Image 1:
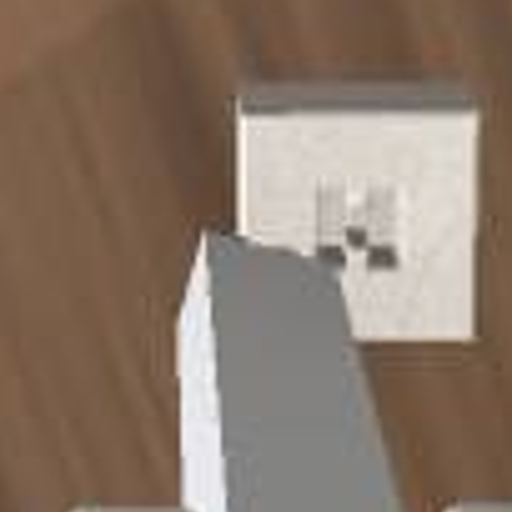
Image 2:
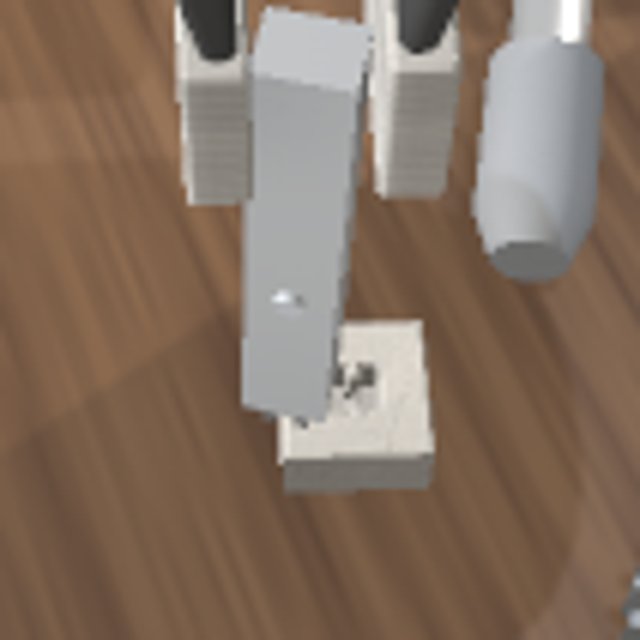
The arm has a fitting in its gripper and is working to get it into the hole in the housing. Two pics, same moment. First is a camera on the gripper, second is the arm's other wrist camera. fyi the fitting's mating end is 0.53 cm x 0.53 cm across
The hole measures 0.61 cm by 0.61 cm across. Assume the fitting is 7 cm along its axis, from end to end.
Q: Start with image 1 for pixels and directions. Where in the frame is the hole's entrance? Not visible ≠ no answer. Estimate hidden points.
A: [359, 230]
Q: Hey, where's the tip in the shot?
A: [252, 269]
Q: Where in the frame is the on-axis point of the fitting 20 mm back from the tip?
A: [267, 368]
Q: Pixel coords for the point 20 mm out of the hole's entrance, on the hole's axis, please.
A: [383, 324]
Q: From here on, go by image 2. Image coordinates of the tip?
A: [288, 408]
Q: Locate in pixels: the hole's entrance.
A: [354, 387]
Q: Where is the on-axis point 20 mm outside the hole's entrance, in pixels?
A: [361, 304]
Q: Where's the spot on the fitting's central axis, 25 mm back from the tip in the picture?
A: [295, 304]
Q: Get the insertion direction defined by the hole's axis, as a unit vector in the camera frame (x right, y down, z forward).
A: [0.07, 0.51, 0.86]
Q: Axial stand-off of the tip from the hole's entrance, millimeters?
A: 0.6 mm
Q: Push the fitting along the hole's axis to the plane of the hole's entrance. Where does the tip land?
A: [288, 410]
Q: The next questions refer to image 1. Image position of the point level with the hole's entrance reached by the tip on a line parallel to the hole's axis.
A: [252, 266]
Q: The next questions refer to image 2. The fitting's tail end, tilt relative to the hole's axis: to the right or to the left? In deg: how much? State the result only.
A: 1° right
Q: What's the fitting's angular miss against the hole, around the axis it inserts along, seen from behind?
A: 15 degrees clockwise
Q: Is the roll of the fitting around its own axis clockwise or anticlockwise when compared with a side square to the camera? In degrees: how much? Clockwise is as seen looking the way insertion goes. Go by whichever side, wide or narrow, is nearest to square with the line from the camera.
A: Can't tell exactly from this view: probably between 30° clockwise and 5° anticlockwise. A closer look or another angle would help.
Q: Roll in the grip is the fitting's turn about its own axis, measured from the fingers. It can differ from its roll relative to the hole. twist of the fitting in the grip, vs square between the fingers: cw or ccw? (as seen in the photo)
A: cw
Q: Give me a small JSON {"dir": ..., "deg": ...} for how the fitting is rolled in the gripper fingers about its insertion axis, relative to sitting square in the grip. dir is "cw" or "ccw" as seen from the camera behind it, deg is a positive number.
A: {"dir": "cw", "deg": 15}
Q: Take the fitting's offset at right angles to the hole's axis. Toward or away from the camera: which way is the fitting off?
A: Toward the camera
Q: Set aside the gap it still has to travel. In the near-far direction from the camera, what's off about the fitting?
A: It's too near the camera.
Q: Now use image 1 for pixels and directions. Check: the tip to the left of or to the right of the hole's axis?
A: left
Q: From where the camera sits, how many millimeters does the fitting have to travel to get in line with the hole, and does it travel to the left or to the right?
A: 8.2 mm, to the right
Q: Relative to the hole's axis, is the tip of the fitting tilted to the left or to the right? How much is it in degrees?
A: 1° left
